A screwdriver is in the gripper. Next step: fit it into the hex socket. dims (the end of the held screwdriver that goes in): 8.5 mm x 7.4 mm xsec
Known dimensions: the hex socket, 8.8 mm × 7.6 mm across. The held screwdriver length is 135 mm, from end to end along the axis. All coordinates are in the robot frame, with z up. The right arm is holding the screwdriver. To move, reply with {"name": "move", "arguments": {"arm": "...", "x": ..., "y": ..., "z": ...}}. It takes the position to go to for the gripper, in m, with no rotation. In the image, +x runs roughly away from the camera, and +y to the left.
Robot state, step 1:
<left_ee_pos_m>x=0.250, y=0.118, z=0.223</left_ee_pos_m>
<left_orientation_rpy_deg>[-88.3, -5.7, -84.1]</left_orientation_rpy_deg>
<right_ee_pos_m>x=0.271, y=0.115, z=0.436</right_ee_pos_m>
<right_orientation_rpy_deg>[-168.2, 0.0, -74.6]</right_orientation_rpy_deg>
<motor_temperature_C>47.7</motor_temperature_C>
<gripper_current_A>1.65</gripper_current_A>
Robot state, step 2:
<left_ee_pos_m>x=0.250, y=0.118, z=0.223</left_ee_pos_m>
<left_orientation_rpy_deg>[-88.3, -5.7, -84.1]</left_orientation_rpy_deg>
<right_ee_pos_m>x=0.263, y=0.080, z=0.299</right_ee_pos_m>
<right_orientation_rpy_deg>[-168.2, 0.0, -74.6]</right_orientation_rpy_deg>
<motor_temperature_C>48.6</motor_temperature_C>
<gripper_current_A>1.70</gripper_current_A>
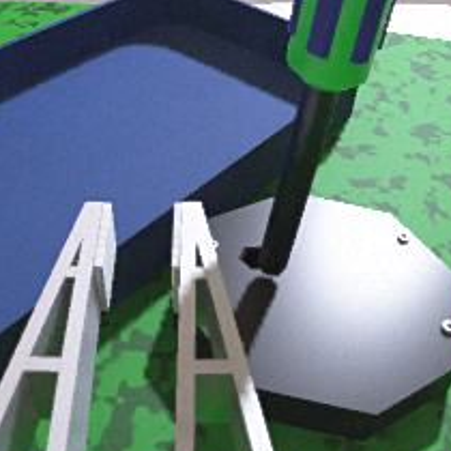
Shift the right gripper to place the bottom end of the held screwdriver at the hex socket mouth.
{"name": "move", "arguments": {"arm": "right", "x": 0.269, "y": 0.084, "z": 0.296}}

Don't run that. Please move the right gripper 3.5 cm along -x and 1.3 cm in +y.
{"name": "move", "arguments": {"arm": "right", "x": 0.228, "y": 0.093, "z": 0.299}}
